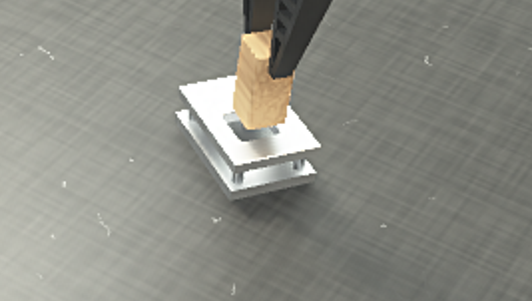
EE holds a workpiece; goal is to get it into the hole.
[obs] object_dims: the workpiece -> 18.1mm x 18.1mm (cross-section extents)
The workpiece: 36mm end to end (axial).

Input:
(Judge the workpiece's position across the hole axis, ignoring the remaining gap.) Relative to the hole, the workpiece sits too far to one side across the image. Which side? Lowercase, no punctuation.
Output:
right
